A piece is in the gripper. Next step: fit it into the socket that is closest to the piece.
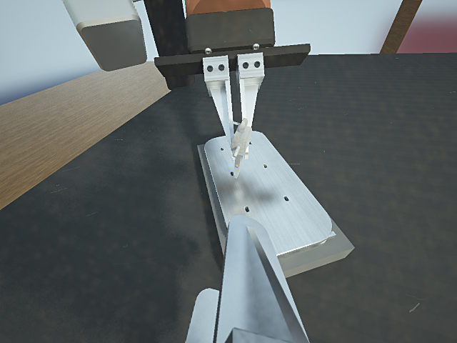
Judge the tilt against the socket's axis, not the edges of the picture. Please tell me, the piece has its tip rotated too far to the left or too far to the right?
Too far to the left.
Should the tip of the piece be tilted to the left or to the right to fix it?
The tip should be tilted to the right.
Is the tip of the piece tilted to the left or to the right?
The tip is tilted to the left.
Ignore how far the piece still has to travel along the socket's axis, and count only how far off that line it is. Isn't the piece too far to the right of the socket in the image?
Yes
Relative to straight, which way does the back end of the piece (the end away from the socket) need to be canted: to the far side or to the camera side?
Far side
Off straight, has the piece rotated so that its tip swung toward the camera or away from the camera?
Away from the camera
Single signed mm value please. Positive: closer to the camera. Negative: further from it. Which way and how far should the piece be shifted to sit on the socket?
-6.8
